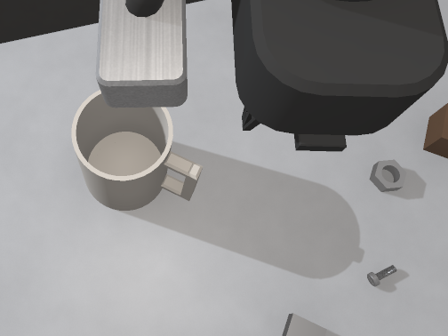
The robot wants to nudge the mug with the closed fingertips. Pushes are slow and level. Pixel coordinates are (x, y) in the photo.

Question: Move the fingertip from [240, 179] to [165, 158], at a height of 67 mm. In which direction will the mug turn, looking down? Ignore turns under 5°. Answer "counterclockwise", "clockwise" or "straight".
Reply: straight
